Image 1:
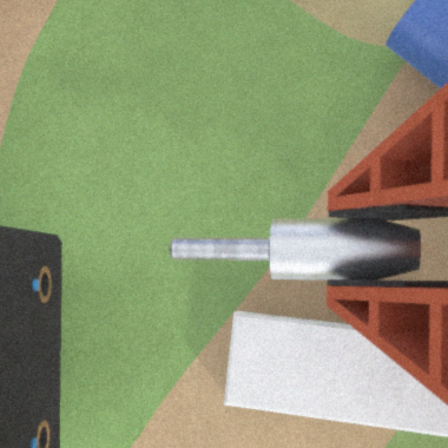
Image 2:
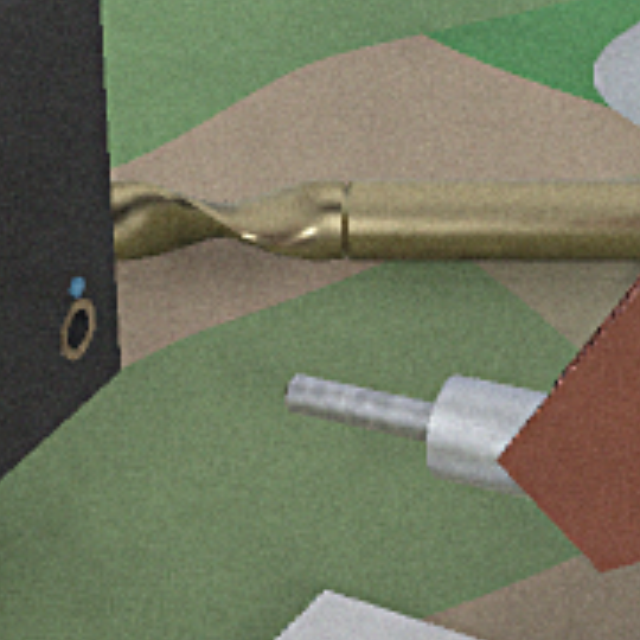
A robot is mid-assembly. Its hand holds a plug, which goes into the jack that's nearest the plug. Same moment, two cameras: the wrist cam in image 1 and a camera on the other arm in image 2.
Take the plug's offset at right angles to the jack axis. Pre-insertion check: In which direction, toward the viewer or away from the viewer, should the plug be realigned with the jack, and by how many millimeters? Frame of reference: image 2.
Toward the viewer, 9.1 mm
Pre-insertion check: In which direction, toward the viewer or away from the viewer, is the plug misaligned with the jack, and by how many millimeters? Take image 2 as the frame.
Away from the viewer, 9.1 mm
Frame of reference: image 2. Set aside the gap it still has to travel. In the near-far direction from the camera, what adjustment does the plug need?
Move it nearer the camera.
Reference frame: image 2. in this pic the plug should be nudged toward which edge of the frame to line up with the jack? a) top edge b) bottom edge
a
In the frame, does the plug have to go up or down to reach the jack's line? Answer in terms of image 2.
It has to go up in the frame.
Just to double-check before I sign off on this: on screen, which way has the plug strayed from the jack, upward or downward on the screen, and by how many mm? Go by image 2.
Downward, 1.7 mm
